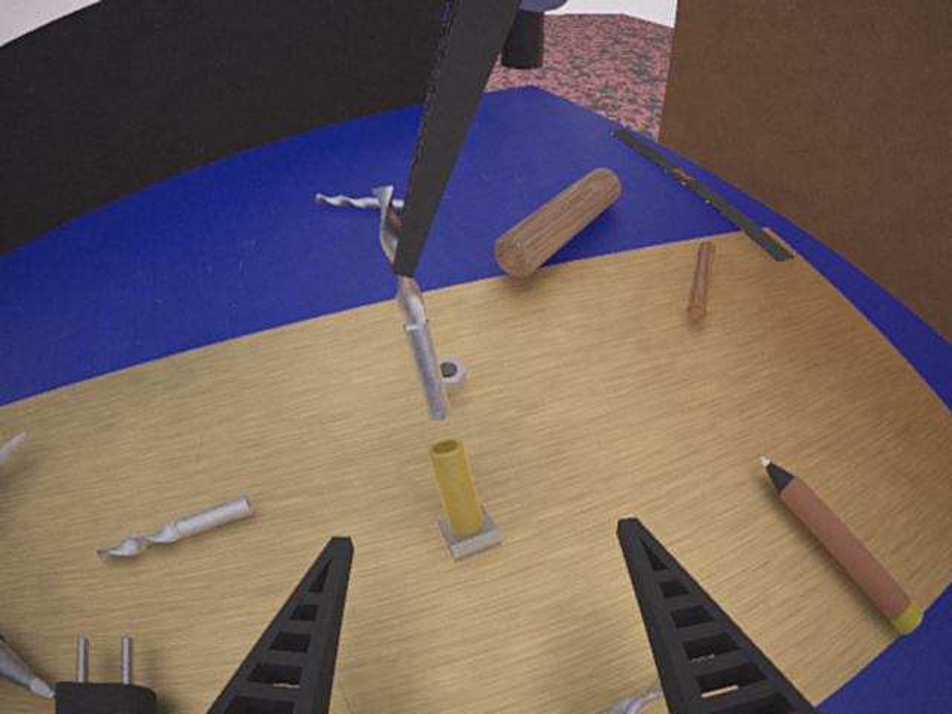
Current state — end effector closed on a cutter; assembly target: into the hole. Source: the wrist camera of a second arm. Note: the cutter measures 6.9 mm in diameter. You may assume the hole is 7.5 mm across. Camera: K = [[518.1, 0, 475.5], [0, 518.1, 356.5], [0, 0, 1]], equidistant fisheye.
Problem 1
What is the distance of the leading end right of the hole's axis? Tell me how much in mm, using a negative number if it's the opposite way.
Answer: 1
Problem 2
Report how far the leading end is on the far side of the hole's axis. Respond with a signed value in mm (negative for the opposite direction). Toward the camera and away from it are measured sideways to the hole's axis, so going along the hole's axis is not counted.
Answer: 0
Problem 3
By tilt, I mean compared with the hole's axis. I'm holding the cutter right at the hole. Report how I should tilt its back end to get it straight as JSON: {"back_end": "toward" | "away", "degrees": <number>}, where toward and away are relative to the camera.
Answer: {"back_end": "away", "degrees": 7}
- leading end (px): (439, 415)
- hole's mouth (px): (445, 446)
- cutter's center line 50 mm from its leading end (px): (395, 243)
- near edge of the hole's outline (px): (447, 452)
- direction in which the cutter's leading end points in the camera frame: [0.19, 0.89, 0.42]
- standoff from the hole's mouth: 10 mm
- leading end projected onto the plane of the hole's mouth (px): (447, 446)
